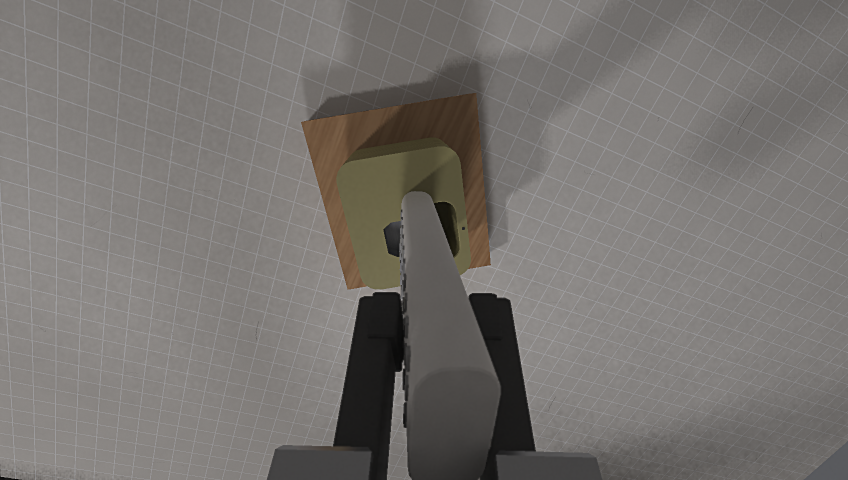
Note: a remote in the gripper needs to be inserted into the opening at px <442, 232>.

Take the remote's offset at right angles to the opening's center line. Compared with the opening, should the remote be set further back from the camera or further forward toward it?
Further back
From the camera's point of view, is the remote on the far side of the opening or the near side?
The near side
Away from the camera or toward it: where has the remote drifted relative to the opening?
Toward it
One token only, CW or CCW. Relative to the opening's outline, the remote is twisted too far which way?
CW
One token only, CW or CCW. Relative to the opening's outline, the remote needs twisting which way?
CCW
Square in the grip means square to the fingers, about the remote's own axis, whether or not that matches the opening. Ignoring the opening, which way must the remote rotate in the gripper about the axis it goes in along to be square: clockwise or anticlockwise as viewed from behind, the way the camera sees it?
anticlockwise
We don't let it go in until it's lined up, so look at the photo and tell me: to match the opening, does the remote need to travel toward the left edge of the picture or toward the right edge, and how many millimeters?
Toward the right edge, 13.3 mm
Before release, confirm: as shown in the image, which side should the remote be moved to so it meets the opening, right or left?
Right
